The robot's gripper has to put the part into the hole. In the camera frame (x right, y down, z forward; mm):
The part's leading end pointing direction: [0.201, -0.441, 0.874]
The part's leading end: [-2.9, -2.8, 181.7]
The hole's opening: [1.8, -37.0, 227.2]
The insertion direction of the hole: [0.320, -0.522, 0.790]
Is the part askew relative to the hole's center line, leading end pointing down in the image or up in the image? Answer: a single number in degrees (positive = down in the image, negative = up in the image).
7
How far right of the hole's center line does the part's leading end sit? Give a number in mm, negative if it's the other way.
14
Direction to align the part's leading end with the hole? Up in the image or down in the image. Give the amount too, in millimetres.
Up, 3 mm
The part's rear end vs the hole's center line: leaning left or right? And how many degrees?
Right, 7 deg
